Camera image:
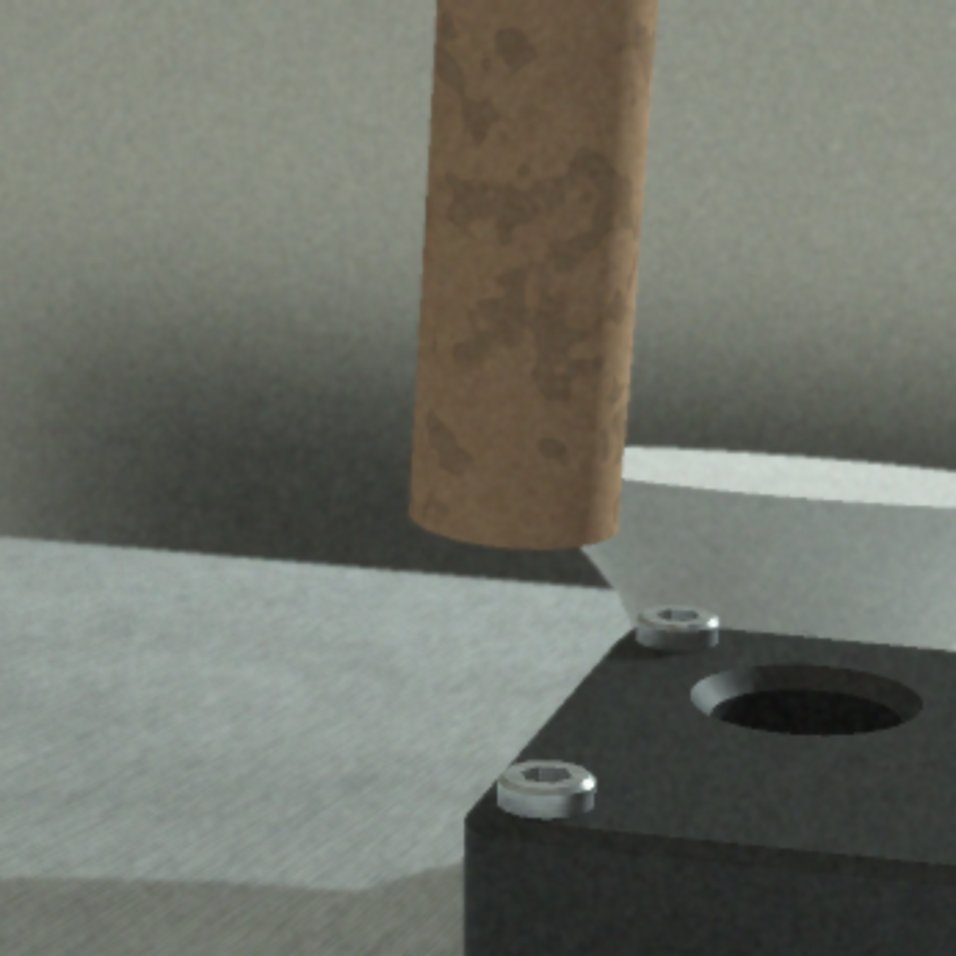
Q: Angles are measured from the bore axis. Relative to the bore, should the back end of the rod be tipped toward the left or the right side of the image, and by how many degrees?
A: Toward the left side, 3 degrees
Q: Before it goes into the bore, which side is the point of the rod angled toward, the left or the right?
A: It's angled toward the left.
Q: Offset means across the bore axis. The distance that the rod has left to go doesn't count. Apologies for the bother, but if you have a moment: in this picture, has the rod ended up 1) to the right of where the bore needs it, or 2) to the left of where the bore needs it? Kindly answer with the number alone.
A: 2
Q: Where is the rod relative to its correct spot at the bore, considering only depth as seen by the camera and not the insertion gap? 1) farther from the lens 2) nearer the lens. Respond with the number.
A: 2
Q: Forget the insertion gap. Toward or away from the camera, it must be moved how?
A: Away from the camera
